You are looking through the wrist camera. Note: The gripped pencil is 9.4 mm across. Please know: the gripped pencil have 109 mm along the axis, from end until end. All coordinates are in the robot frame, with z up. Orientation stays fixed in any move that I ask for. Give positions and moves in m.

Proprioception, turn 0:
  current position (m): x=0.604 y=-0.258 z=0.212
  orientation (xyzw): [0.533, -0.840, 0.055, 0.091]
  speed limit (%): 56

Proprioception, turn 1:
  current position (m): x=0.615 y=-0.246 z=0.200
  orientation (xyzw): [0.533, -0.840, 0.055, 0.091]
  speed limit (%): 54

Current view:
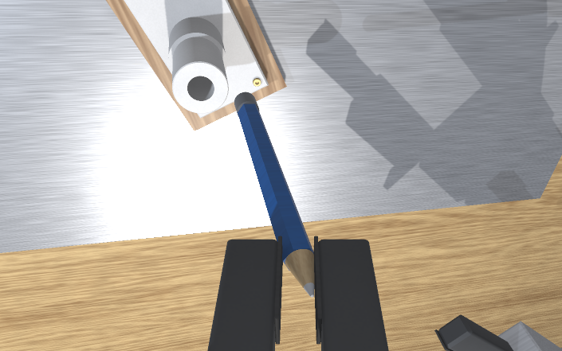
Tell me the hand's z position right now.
0.200
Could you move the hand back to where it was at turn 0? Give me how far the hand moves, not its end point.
x=-0.011 y=-0.012 z=0.012
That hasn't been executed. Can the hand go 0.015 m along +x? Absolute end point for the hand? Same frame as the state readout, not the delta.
x=0.630 y=-0.246 z=0.200
